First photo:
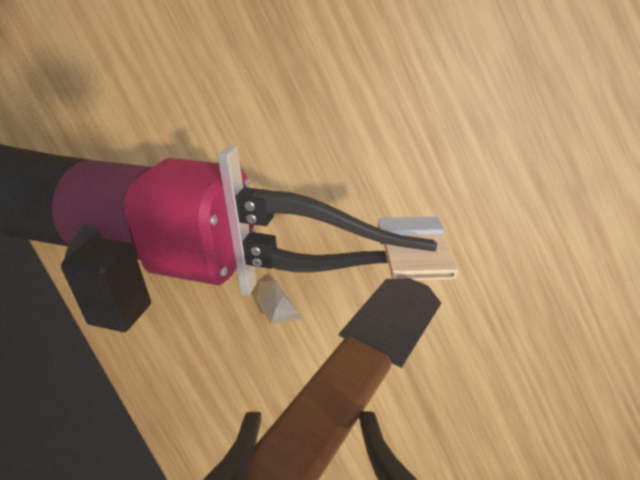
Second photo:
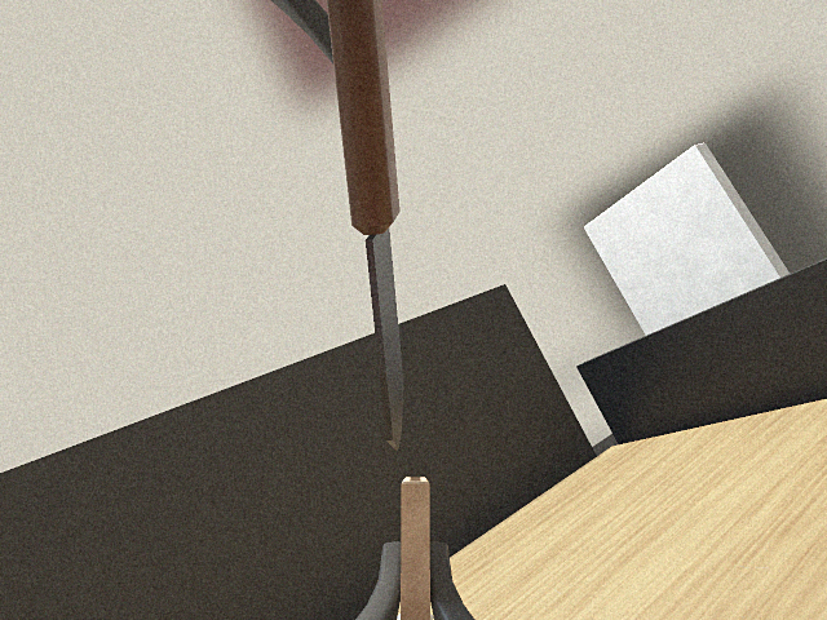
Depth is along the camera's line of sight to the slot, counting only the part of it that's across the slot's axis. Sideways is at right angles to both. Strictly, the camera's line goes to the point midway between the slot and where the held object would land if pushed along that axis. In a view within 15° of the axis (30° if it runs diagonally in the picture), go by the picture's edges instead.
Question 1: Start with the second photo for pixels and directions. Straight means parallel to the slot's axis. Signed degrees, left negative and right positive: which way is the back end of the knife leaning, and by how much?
-5°
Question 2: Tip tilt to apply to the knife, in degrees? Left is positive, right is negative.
+5°
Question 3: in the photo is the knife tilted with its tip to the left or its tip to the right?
right
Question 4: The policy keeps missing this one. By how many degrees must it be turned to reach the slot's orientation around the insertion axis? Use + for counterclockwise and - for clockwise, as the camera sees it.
5°
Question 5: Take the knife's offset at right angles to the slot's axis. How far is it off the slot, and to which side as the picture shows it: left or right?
3.9 mm to the left
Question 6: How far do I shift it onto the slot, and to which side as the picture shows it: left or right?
3.9 mm to the right
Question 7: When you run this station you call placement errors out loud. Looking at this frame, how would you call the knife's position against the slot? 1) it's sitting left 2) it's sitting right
1
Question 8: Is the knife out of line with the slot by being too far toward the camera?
Yes
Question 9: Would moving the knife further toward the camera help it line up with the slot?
No
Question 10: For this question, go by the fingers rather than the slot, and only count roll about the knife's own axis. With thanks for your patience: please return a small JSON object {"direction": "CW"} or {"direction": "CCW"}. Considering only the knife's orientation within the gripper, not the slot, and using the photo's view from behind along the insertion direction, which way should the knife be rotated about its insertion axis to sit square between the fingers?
{"direction": "CCW"}
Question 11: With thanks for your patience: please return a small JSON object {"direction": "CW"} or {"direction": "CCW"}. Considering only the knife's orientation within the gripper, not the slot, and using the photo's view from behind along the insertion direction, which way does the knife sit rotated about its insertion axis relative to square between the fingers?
{"direction": "CW"}
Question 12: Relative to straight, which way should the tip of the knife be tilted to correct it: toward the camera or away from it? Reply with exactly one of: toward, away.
toward
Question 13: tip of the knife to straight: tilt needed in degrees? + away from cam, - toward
-34°
